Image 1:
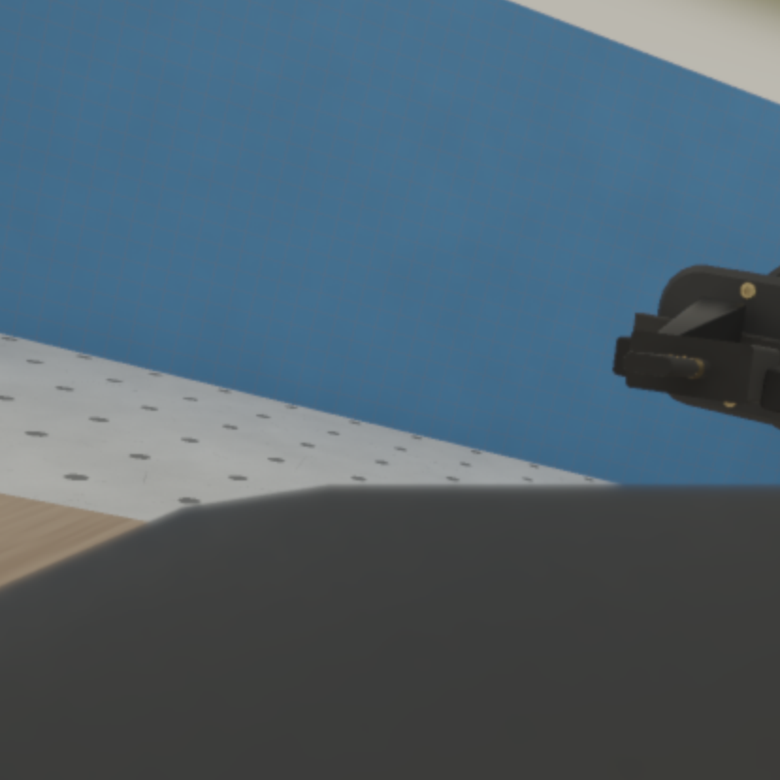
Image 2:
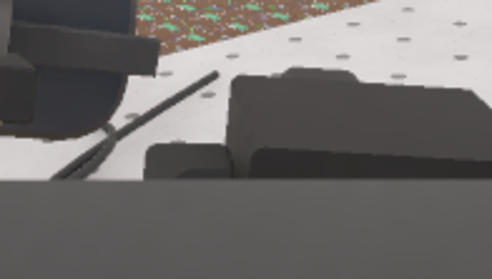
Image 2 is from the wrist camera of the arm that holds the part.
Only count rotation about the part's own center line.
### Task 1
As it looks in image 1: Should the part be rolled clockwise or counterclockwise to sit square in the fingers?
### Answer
clockwise
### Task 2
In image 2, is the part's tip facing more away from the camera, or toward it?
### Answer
away
